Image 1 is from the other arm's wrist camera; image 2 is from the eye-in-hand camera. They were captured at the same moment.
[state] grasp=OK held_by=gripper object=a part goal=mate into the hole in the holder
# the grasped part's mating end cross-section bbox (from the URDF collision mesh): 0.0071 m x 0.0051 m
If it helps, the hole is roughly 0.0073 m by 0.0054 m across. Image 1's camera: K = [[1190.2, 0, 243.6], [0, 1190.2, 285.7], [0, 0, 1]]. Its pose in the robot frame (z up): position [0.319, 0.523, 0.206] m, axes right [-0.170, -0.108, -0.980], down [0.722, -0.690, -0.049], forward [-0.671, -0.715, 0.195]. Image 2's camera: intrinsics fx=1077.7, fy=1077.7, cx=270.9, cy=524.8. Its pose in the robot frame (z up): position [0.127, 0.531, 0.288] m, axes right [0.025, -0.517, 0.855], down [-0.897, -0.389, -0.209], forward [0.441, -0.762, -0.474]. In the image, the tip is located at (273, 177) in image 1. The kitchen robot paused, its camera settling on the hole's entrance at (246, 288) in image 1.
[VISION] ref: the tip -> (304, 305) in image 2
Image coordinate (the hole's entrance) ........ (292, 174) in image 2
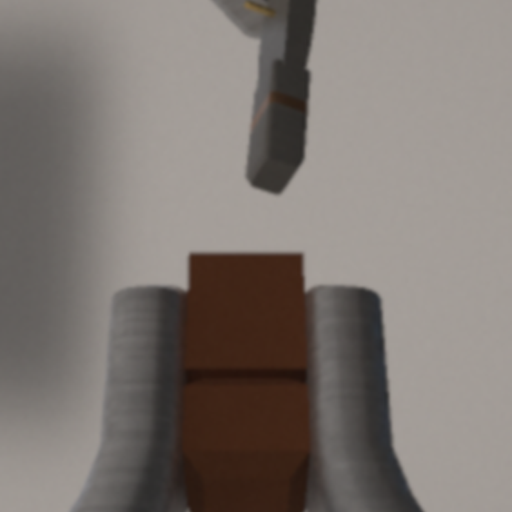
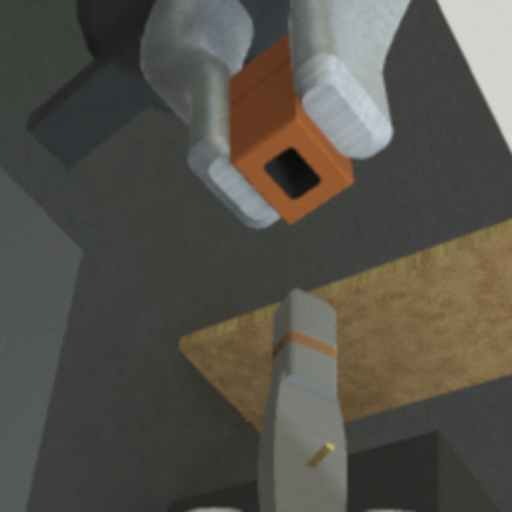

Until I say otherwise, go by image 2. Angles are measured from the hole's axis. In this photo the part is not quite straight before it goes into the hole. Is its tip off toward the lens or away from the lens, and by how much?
Toward the lens, 4°

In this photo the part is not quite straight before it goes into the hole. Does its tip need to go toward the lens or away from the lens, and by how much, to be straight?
Away from the lens, 4°

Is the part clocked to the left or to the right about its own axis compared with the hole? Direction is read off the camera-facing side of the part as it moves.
Left

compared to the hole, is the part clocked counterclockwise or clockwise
counterclockwise

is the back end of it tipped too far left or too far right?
left

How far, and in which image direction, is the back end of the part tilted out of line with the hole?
3° to the left
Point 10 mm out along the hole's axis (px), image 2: (295, 218)
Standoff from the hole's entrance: 19.9 mm
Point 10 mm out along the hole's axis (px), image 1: (245, 213)
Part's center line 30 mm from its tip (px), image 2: (302, 489)
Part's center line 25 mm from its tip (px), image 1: (286, 32)
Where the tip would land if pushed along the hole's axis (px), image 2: (298, 213)

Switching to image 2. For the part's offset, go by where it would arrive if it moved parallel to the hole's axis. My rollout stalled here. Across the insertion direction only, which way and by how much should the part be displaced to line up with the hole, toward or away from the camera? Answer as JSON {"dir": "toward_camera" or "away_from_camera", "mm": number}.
{"dir": "toward_camera", "mm": 6.5}
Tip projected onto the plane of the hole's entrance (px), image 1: (276, 318)
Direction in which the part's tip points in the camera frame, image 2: [0.03, -0.82, 0.56]
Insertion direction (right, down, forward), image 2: [-0.03, -0.79, 0.62]
